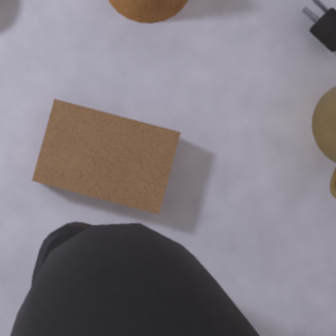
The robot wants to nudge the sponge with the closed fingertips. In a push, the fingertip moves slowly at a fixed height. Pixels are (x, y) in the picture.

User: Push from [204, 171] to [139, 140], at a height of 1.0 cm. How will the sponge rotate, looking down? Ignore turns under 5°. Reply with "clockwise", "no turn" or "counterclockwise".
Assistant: counterclockwise
